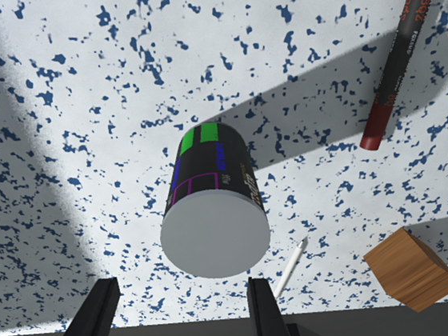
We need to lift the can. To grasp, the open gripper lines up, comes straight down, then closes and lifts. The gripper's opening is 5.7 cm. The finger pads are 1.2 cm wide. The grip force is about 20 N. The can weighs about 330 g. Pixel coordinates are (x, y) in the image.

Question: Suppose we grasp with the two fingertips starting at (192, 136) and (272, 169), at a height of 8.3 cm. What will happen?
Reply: A finger catches its edge, and pushes it aside.
